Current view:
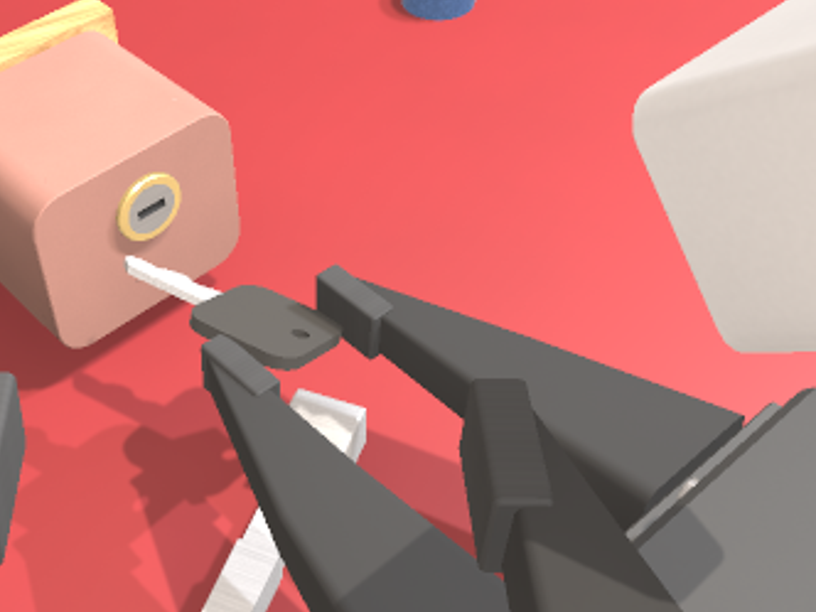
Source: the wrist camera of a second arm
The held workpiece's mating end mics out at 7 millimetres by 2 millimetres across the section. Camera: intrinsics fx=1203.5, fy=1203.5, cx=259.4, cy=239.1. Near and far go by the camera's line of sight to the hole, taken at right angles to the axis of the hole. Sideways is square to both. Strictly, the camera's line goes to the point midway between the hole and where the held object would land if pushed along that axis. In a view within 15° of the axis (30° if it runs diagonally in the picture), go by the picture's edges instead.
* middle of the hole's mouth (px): (151, 209)
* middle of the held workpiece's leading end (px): (127, 260)
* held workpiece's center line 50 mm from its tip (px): (317, 349)
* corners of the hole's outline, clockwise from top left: (137, 212), (164, 197), (165, 205), (139, 221)
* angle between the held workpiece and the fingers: 16°
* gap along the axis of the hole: 6.9 mm
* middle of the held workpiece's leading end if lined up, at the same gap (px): (169, 223)
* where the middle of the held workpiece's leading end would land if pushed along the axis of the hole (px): (109, 245)

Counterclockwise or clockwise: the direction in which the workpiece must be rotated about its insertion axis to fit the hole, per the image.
counterclockwise

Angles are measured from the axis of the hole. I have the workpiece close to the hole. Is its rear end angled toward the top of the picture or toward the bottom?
Top

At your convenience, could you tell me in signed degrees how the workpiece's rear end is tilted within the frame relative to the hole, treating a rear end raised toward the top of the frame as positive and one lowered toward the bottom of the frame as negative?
+13°

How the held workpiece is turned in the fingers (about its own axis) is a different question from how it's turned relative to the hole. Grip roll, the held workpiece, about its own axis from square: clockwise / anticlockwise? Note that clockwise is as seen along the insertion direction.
clockwise

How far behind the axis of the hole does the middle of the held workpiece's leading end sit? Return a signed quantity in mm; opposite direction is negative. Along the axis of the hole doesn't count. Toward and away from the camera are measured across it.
-3.1

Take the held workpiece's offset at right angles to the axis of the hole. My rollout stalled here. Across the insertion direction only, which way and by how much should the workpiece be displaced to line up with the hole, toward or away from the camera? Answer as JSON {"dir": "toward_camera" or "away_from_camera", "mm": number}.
{"dir": "away_from_camera", "mm": 3.1}

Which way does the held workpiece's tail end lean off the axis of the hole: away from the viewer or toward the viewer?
away

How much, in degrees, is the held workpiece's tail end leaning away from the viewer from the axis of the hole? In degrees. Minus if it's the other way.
8
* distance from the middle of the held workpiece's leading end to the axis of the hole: 12.9 mm
